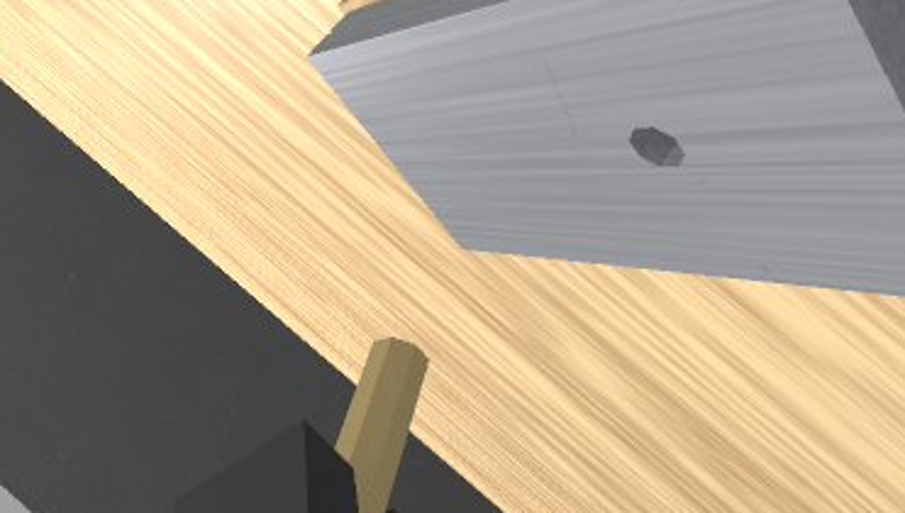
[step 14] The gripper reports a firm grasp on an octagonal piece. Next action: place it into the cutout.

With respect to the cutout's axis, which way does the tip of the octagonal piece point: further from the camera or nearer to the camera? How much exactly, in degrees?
Further, 22°
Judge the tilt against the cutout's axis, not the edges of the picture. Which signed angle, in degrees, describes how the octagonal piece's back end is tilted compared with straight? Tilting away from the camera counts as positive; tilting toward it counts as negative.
-22°
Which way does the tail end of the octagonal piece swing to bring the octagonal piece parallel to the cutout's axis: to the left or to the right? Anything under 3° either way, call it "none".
Left
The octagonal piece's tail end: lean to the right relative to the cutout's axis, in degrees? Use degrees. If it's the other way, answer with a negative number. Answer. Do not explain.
16
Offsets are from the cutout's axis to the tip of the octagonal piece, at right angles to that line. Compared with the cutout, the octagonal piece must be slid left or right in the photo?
Right
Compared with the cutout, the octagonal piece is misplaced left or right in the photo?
Left
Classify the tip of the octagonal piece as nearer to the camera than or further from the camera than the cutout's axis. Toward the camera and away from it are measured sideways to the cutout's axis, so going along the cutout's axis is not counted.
Nearer
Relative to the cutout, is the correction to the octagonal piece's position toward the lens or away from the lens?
Away from the lens
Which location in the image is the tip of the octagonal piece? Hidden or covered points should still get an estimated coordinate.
(399, 357)
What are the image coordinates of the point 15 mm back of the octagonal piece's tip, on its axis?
(363, 467)
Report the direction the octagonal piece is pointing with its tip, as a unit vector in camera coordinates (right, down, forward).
[0.35, -0.64, 0.68]
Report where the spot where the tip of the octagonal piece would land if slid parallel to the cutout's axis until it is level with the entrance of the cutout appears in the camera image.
(592, 101)
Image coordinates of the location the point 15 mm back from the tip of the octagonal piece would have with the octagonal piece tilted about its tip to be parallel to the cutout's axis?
(321, 460)
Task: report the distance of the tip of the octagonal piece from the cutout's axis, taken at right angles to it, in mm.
10.2 mm
